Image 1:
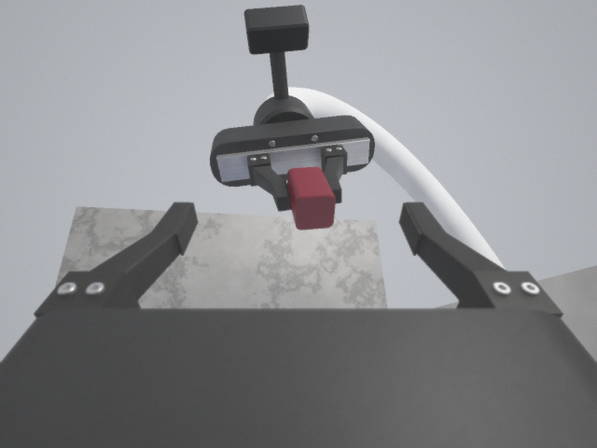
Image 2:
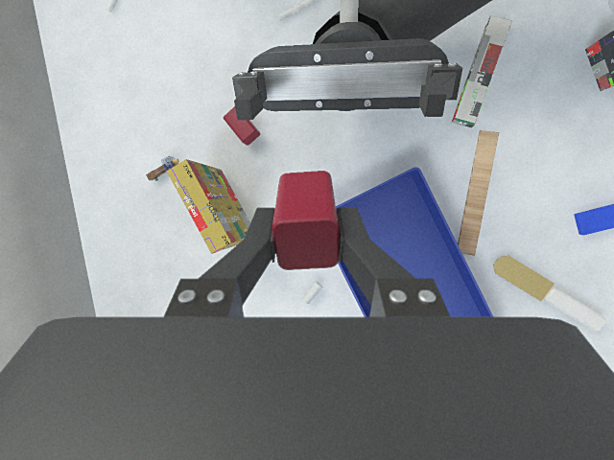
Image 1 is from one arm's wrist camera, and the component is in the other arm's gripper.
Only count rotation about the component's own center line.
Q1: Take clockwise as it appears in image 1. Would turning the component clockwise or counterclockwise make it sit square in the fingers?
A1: counterclockwise
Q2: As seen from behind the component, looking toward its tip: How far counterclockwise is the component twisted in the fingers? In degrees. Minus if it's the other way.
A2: 4.2
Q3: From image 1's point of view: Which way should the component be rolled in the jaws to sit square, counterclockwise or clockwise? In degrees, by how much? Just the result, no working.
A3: counterclockwise, 4.2°
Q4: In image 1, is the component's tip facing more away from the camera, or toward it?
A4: toward
